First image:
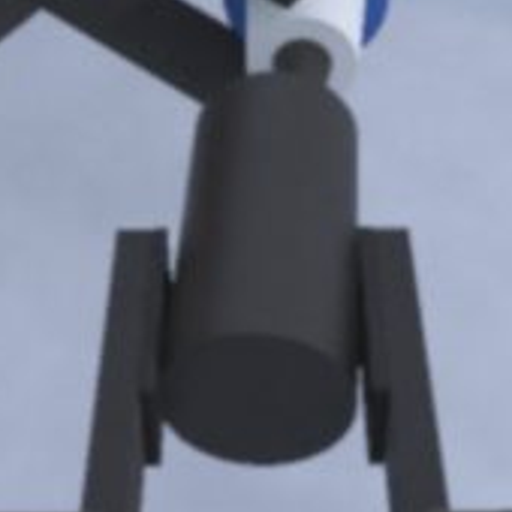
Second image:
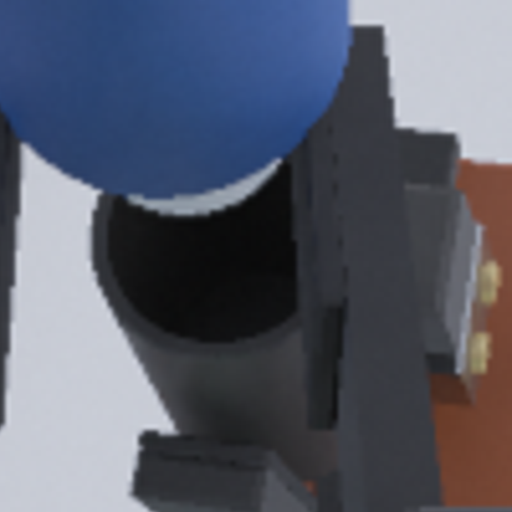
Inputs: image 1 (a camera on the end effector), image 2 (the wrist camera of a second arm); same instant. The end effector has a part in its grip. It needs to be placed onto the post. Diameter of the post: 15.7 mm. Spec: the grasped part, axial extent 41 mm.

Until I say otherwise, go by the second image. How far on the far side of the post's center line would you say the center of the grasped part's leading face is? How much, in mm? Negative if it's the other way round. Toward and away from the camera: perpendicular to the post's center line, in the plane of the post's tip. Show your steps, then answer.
The second image: leading end at (220, 232), post at (199, 163)
The first image: leading end at (276, 138), post at (299, 109)
Let g be the gap along the axis, d the offset away from the second image's camera, and s the offset to the right in the second image
s ≈ 0.3 mm
In the second image it looks 5.3 mm out along the axis: 0.36 g - 0.93 d = 5.3
In the first image it looks 3.4 mm out along the axis: 0.62 g + 0.29 d - 0.73 s = 3.4
Solving: g = 7.2 mm, d = -2.9 mm
So: -2.9

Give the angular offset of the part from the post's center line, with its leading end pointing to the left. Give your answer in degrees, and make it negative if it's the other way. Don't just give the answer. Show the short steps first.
Leading end at (220, 232)
30 mm back along its center line: (260, 348)
If it were straight, that would be at (247, 346)
The difference has a component of 12.5 px to the right
At about 11.74 px/mm, that's 12.5 / 11.74 = 1.1 mm
Its back end leans asin(1.1 / 30) = 2° that way, so its leading end points to the left
So: 2

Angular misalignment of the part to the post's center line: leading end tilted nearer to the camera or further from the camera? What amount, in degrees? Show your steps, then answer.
Leading end at (220, 232)
30 mm back along its center line: (260, 348)
If it were straight, that would be at (247, 346)
The difference has a component of 5.1 px nearer to the camera
At about 11.31 px/mm, that's 5.1 / 11.31 = 0.5 mm
Its back end leans asin(0.5 / 30) = 1° that way, so its leading end points further from the camera
So: further, 1 degree

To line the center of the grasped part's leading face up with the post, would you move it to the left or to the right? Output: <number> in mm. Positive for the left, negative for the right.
0.3
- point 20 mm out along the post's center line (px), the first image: (293, 222)
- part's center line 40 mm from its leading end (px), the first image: (257, 393)
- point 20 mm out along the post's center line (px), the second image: (221, 252)
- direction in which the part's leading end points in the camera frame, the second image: [-0.11, -0.36, -0.93]
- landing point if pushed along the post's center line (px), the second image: (212, 199)
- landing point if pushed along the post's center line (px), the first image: (279, 100)

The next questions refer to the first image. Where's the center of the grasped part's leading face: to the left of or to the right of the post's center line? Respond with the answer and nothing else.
left

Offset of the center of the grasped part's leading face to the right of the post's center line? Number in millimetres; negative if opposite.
-2.6
